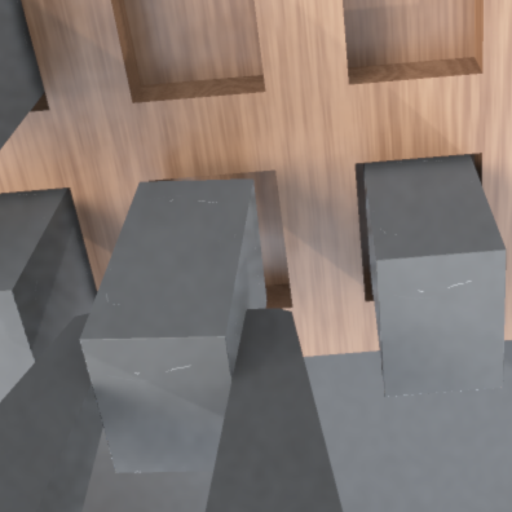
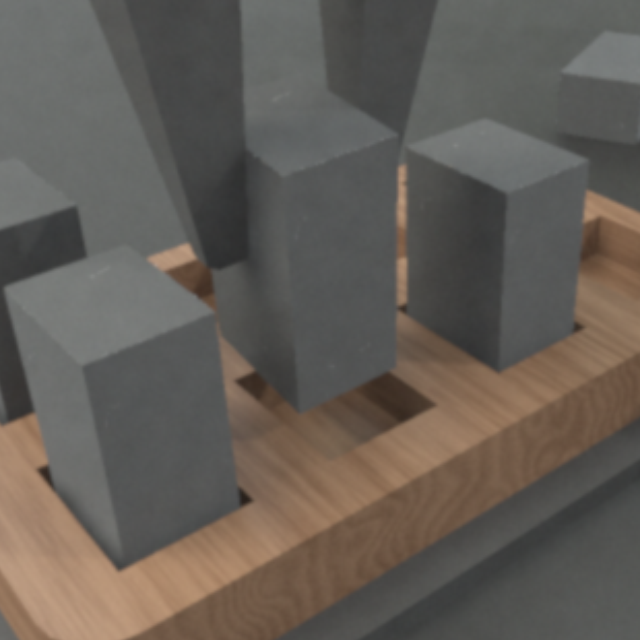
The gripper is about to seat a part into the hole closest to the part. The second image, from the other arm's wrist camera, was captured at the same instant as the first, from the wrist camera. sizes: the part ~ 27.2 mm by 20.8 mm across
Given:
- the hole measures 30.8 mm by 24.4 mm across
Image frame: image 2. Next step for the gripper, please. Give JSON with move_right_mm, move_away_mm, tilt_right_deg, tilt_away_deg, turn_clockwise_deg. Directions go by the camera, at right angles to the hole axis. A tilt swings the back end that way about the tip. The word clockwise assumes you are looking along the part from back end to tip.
{"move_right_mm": 4.5, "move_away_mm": -2.9, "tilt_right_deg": -1, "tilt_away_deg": 6, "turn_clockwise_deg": -2}
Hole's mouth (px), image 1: (224, 247)
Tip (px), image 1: (206, 243)
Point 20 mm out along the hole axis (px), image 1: (215, 297)
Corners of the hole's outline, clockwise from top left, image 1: (148, 180), (275, 169), (293, 307), (177, 317)
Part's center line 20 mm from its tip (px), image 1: (191, 305)
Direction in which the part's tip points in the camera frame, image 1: [0.01, -0.62, 0.78]
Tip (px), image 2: (306, 351)
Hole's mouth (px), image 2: (333, 392)
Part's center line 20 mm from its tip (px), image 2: (300, 261)
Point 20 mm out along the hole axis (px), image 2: (328, 300)
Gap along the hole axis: 7.7 mm
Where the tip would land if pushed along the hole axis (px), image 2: (308, 385)
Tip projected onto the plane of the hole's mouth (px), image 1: (209, 226)
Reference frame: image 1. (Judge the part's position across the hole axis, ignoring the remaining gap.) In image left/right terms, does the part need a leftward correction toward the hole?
No
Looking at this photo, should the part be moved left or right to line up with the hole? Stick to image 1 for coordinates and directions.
It should be moved right.
